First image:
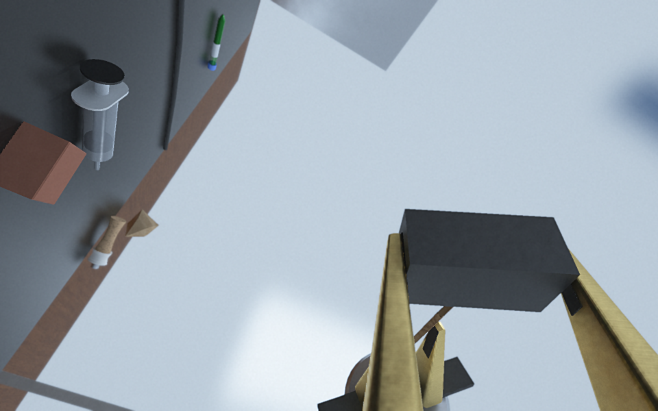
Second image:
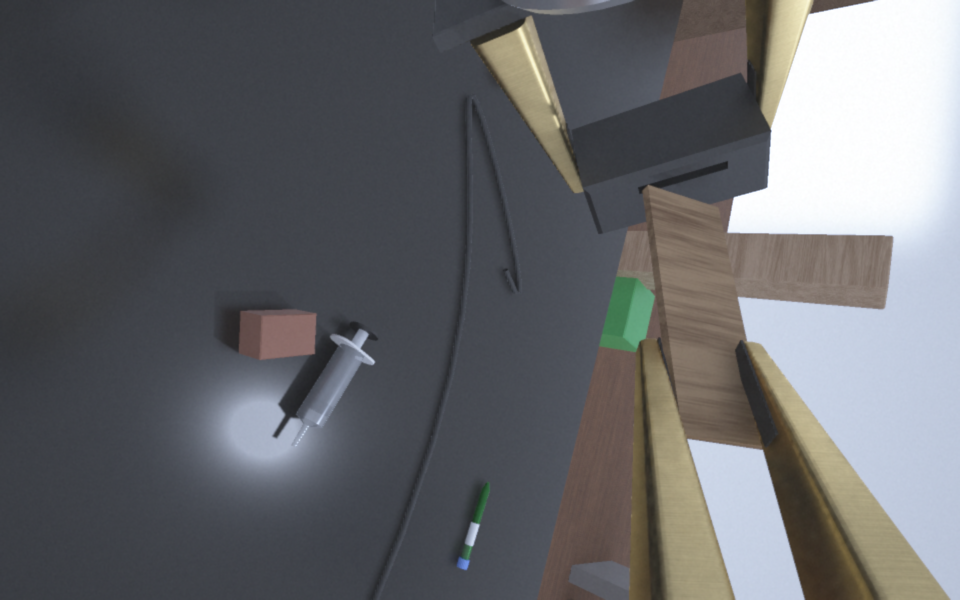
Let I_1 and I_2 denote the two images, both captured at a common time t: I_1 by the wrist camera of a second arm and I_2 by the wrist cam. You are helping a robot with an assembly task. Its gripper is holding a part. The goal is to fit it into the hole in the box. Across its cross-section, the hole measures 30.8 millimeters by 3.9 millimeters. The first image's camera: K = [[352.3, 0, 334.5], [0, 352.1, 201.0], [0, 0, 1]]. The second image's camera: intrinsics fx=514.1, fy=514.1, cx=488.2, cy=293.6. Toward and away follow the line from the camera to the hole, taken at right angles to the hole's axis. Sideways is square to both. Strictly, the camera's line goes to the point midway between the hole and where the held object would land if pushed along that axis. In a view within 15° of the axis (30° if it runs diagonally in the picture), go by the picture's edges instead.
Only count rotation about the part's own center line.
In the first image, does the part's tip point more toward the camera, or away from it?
toward
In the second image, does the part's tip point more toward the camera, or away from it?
away
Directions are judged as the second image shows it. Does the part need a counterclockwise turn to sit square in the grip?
yes
